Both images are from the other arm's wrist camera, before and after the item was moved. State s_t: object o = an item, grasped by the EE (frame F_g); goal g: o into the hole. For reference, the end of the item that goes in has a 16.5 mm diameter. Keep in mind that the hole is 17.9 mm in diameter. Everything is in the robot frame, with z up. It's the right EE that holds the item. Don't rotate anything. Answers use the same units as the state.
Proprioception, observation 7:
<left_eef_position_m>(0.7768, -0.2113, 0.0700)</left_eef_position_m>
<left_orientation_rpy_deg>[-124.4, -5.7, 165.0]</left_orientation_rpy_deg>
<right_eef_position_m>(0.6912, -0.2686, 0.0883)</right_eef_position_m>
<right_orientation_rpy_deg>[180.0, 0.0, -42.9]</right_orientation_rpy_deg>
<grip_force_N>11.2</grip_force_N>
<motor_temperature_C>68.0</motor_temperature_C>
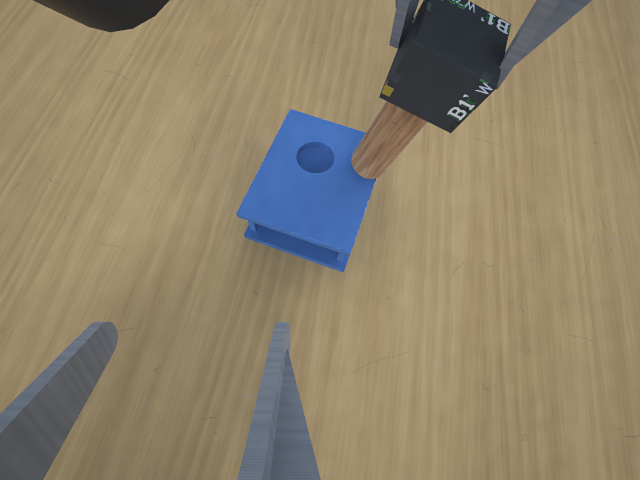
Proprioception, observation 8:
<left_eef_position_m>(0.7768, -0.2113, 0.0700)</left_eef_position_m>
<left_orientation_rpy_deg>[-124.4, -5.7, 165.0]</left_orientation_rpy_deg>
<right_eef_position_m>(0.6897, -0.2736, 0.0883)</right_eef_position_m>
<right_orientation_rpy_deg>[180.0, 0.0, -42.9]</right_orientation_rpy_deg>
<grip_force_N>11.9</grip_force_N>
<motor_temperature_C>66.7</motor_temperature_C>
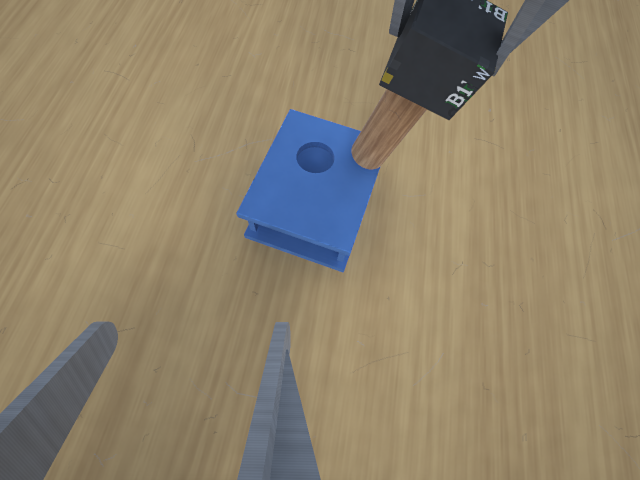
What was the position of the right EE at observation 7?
(0.6912, -0.2686, 0.0883)

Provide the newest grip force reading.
11.9 N
